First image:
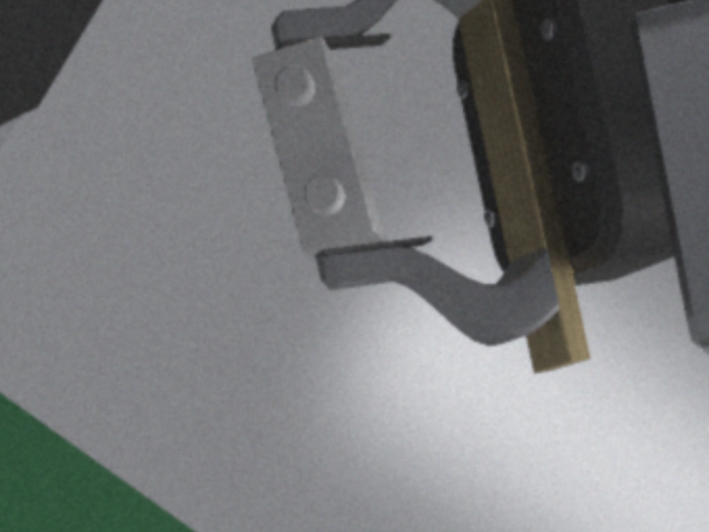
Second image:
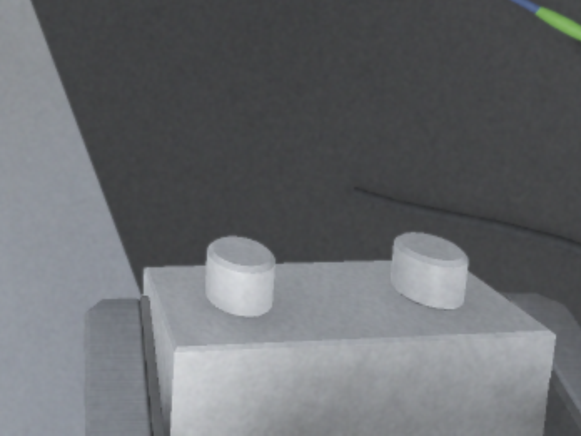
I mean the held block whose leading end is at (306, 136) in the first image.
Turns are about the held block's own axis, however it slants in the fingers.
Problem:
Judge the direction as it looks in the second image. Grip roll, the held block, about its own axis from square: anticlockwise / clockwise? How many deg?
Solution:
Anticlockwise, 4.0°
